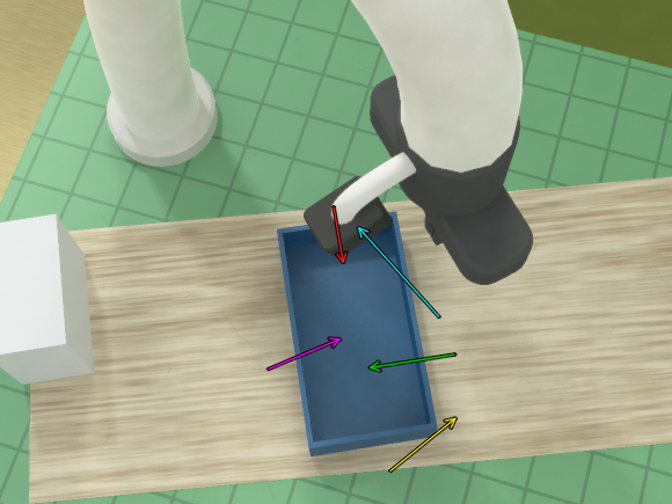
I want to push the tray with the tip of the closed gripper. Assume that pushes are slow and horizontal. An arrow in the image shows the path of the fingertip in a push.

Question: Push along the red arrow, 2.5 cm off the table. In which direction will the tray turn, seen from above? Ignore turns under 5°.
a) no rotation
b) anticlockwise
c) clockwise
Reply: a
